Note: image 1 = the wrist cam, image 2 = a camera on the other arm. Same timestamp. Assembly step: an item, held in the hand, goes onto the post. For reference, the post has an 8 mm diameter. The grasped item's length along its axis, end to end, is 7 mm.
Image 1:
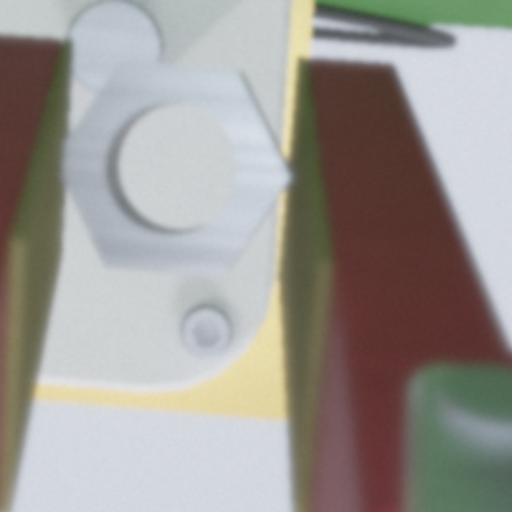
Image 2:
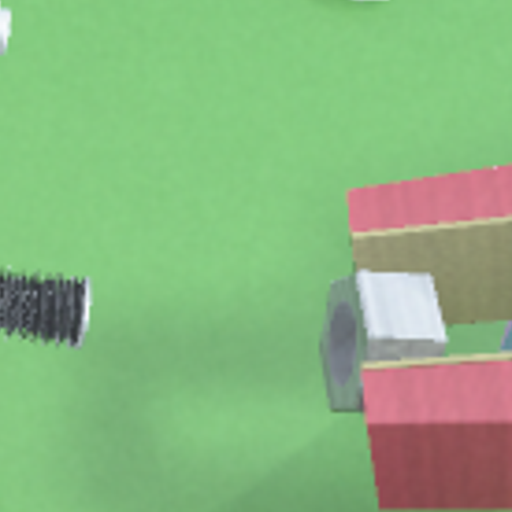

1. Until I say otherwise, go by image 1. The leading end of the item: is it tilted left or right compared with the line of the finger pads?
Right
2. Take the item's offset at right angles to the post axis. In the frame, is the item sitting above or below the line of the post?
Below
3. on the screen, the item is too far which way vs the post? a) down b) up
a
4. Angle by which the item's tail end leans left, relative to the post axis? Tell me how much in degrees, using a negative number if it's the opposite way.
5
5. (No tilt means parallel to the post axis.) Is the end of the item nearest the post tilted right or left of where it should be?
right
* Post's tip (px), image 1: (113, 46)
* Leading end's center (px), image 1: (181, 166)
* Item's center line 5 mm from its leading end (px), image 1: (173, 167)
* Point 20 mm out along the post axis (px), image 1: (103, 31)
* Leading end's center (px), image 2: (342, 343)
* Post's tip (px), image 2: (85, 314)
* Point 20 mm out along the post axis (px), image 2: (282, 339)
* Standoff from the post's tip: 2.31 cm
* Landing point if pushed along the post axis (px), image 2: (96, 310)
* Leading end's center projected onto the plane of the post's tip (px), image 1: (180, 162)
